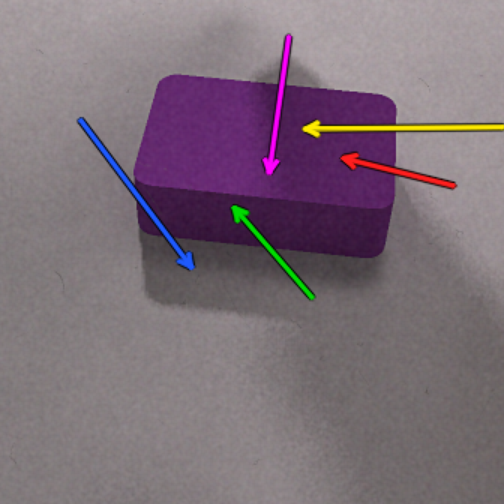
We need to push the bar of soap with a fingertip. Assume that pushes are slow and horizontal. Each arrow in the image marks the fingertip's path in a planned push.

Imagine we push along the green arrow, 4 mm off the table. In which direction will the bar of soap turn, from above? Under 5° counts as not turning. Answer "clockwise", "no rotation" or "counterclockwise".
clockwise
